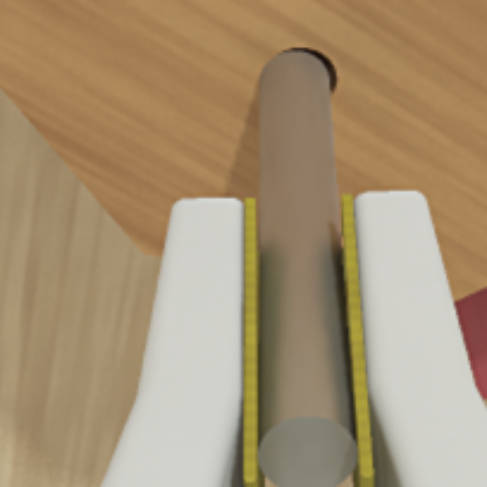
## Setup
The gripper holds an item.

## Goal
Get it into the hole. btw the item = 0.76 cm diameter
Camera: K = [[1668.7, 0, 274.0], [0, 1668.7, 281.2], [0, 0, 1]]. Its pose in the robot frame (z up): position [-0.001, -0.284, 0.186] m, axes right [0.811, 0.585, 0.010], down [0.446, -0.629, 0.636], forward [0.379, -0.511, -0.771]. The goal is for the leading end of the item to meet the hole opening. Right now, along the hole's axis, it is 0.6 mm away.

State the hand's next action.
Swing the item's rear end 6 degrees further from the camera, pivoting on its tip. Shift the item 1 mm to the right. Then guide it straight in.
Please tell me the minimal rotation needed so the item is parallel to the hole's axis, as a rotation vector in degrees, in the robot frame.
[5, 4, 0]
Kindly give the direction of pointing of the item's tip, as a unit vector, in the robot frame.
[0.07, -0.09, -0.99]
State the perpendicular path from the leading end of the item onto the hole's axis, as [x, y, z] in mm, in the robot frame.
[0.5, 0.4, 0.0]
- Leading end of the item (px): [294, 82]
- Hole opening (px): [299, 79]
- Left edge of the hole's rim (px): [262, 81]
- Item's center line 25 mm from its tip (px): [298, 199]
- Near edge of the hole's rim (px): [298, 47]
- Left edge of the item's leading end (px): [258, 84]
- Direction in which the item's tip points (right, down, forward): [-0.01, -0.55, 0.84]
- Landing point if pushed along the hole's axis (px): [294, 79]
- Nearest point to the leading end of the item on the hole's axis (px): [300, 82]
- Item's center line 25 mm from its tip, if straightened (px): [299, 223]
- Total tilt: 6 degrees
